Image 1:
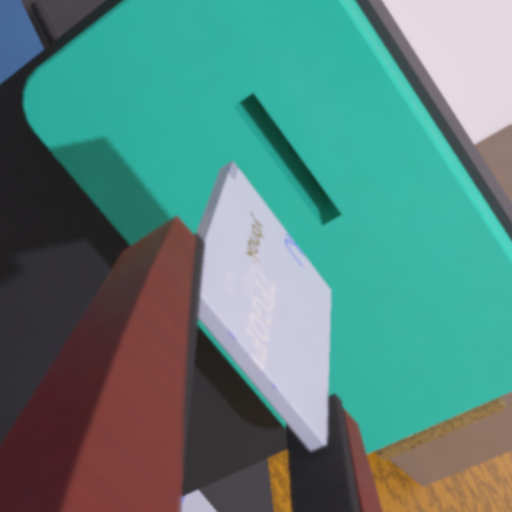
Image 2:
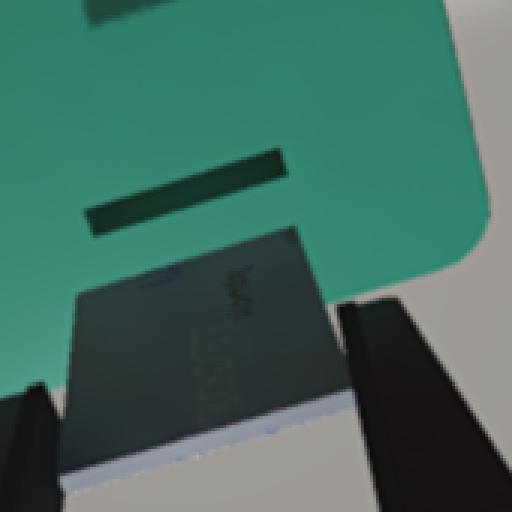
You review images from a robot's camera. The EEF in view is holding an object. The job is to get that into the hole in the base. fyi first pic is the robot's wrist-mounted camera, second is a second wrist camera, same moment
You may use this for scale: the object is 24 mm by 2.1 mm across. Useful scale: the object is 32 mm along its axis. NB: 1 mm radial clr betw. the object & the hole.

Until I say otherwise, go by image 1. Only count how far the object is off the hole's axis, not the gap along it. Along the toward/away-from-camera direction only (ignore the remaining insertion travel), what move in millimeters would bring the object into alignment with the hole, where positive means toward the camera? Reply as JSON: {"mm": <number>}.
{"mm": 1}

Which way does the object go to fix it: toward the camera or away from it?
Toward the camera, 1 mm.
